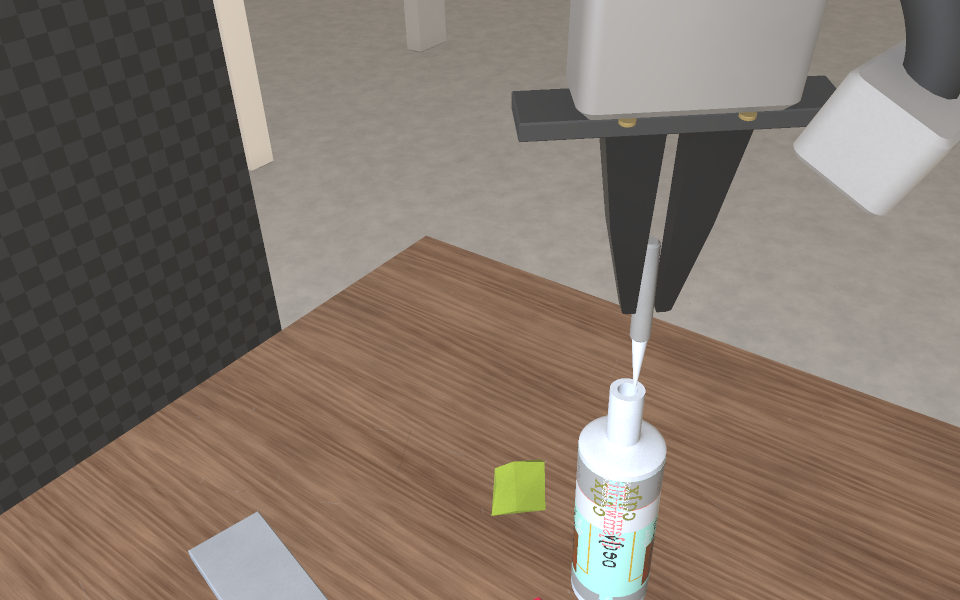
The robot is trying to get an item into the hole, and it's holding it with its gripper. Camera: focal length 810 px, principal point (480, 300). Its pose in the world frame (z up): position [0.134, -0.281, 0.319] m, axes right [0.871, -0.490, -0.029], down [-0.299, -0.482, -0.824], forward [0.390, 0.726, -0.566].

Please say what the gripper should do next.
Shift the item 2.6 mm left. Then push it straight in.
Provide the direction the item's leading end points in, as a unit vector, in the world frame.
[0.00, 0.00, -1.00]
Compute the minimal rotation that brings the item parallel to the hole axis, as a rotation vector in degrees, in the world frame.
[0, 0, 0]
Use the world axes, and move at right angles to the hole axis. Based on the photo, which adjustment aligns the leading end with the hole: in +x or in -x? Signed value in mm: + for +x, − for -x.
-2.2
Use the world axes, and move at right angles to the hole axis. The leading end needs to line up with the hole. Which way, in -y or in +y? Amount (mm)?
1.4 mm +y
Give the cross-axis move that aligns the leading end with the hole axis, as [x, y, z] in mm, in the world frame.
[-2.2, 1.4, 0.0]
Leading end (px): (634, 385)
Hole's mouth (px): (627, 389)
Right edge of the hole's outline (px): (637, 390)
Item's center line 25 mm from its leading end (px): (640, 333)
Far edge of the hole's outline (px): (628, 383)
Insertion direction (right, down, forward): [0.03, 0.82, 0.57]
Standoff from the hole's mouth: 2.1 mm
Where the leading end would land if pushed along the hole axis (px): (634, 389)
